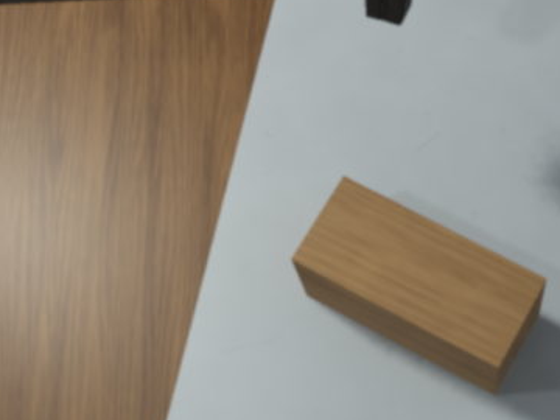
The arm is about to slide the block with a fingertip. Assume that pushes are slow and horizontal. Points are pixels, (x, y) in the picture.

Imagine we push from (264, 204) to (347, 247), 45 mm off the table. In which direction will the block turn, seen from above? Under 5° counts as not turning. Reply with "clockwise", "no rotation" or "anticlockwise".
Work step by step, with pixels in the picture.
In the picture, it goes mostly right.
The center of mass is at (420, 287). Projected to the push's height, it's at (420, 282).
The push's line passes through the center of mass.
Pushing right, through the center of mass, slides it with almost no turn.
Answer: no rotation
